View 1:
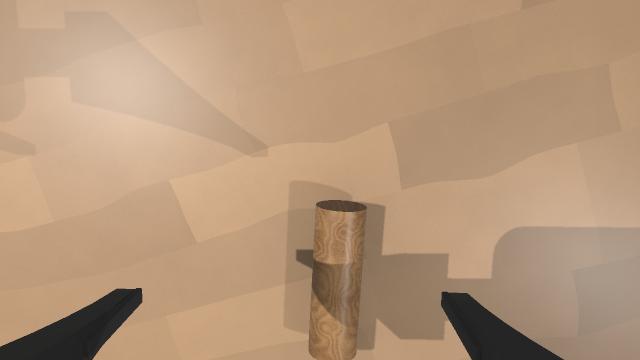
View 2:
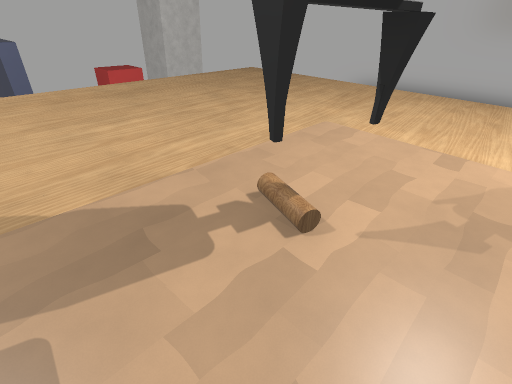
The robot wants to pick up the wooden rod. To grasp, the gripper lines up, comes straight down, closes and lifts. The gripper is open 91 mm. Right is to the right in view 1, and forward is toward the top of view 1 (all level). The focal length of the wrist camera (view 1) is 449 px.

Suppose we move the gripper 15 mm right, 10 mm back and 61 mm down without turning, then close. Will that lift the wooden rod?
No

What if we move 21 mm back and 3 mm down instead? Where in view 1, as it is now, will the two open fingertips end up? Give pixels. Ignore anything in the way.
[151, 352] and [435, 356]

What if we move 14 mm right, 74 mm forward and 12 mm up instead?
[159, 39] and [524, 41]

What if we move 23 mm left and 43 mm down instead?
[129, 249] and [356, 251]

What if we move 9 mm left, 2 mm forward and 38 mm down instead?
[158, 247] and [392, 249]

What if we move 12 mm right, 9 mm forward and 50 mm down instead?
[219, 223] and [441, 225]

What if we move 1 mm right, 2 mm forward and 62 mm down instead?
[202, 230] and [408, 232]
